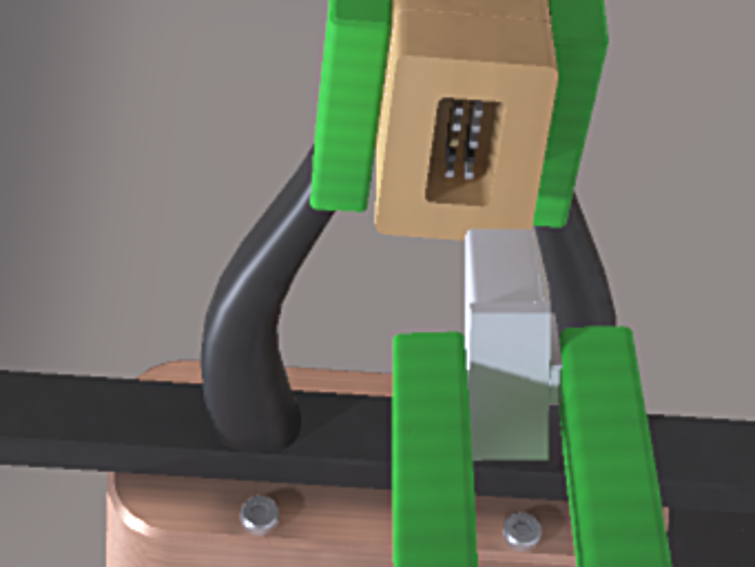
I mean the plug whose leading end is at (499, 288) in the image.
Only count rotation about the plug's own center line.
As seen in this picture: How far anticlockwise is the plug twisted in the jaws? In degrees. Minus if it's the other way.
-2
